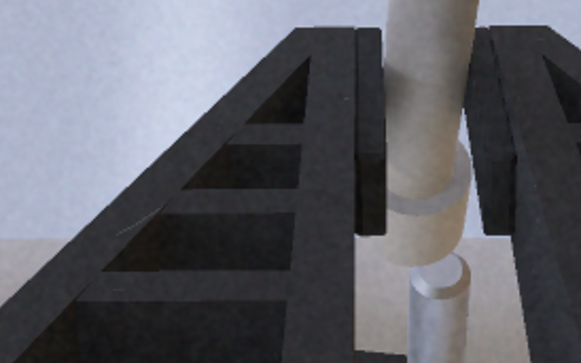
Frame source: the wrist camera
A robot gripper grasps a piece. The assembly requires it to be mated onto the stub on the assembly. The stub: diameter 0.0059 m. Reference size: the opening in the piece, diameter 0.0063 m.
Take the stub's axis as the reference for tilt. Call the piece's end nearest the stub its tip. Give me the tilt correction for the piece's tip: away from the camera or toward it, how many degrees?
Toward the camera, 5°
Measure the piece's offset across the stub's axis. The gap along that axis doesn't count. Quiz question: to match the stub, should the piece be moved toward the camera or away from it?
Away from it
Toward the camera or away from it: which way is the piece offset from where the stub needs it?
Toward
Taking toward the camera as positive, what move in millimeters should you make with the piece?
-2.7 mm
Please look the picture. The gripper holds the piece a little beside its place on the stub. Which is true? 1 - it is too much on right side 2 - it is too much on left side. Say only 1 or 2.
2
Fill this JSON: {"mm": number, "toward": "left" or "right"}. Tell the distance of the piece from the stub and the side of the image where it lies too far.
{"mm": 3.0, "toward": "left"}
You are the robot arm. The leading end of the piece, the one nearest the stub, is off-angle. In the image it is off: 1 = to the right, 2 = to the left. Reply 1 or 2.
2
